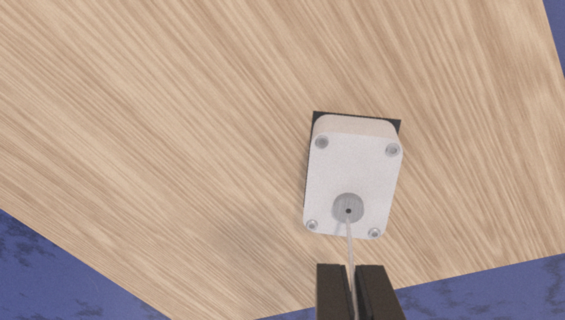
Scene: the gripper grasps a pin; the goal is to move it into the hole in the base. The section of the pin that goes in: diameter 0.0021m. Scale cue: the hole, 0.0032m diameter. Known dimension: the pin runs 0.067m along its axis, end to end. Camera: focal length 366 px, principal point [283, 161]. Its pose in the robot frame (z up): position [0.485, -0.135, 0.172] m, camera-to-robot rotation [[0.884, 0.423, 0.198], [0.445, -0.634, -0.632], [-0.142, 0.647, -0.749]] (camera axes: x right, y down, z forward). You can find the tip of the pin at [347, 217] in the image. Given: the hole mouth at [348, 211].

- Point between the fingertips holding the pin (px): [348, 278]
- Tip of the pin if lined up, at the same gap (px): [348, 221]
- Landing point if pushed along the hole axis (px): [347, 208]

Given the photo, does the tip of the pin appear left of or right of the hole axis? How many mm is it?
Left, 1 mm

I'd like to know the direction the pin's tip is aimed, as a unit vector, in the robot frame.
[0.07, -0.21, -0.98]

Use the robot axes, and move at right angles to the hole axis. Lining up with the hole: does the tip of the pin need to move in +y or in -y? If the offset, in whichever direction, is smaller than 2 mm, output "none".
none

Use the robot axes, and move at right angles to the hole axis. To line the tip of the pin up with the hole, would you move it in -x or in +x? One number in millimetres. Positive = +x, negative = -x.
2

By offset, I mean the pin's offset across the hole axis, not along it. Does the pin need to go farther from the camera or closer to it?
Farther from the camera, by 2 mm.

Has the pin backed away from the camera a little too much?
No

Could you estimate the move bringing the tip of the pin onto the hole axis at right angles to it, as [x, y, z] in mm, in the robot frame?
[1.6, -1.1, 0.4]

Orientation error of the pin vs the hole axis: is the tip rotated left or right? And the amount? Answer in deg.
Left, 1°
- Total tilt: 2°
